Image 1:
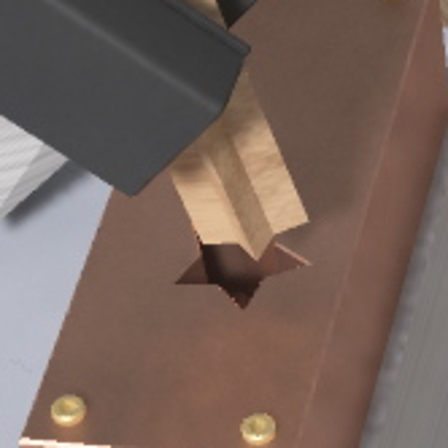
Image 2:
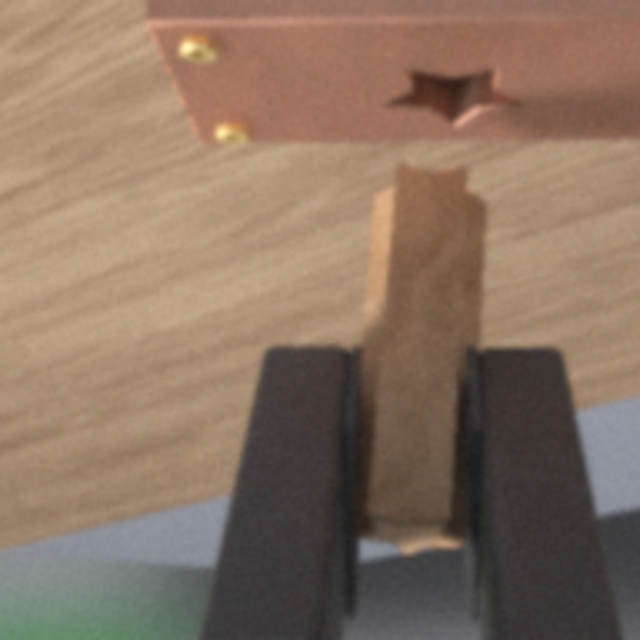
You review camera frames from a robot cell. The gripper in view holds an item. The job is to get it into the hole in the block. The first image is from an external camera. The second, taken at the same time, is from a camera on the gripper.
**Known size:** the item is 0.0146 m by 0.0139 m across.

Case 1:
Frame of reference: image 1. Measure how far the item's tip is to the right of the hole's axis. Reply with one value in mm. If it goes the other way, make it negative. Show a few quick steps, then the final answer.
Leading end at (256, 222), hole at (238, 256)
Gap along the axis ≈ 10.5 mm
Pushed straight in, it lands at (267, 275)
Its miss has a component of 24.4 px to the right
Scale that way ≈ 7.35 px/mm
Offset = 24.4 / 7.35 = 3.3 mm
So: 3.3

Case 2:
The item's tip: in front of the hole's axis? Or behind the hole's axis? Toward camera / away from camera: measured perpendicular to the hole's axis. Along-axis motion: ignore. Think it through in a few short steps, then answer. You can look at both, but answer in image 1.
Image 1: leading end at (256, 222), hole at (238, 256)
Image 2: leading end at (431, 185), hole at (453, 96)
Let g be the gap along the axis, d the offset away from image 1's camera, and s the offset to the right in image 1
s ≈ 3.3 mm
In image 1 it looks 4.0 mm out along the axis: 0.69 g + 0.72 d = 4.0
In image 2 it looks 11.5 mm out along the axis: 0.91 g - 0.16 d + 0.38 s = 11.5
Solving: g = 10.5 mm, d = -4.5 mm
So: In front
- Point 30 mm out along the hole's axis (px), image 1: (205, 99)
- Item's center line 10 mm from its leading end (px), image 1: (234, 172)
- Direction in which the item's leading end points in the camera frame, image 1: [0.20, 0.59, 0.78]
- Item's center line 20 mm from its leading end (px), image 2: (422, 326)
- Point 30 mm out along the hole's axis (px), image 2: (453, 320)
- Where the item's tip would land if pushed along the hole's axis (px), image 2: (432, 111)

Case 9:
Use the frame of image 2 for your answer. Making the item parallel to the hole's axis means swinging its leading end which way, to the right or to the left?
Left

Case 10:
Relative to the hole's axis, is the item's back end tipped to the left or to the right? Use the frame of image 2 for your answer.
Left

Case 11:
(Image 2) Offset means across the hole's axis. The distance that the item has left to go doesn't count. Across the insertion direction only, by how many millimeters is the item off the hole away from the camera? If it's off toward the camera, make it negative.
+4.8 mm

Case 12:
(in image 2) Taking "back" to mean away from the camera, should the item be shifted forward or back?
forward
